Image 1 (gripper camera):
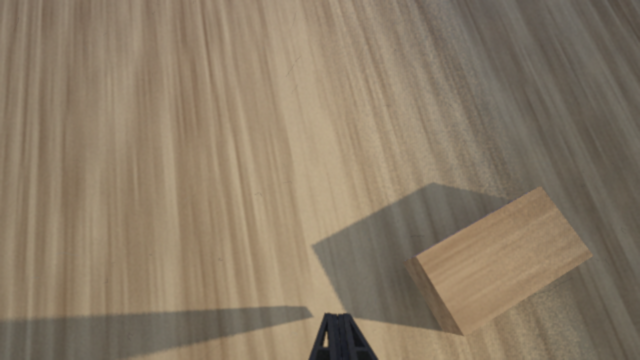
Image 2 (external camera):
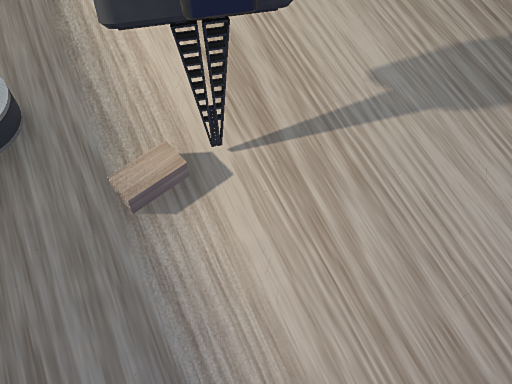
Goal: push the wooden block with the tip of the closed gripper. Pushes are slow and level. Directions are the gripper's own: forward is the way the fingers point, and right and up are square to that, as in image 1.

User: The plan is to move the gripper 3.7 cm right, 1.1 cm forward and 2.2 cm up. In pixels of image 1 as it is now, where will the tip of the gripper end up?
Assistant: [427, 257]

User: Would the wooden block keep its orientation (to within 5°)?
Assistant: No
